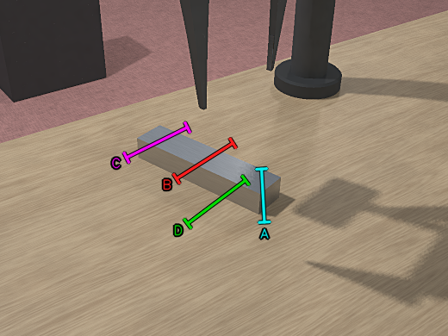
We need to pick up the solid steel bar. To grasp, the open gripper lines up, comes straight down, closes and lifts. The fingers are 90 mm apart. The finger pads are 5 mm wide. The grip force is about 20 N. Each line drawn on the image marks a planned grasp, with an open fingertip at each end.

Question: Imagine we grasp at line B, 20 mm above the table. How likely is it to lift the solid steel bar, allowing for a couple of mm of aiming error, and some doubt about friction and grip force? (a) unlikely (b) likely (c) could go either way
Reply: b
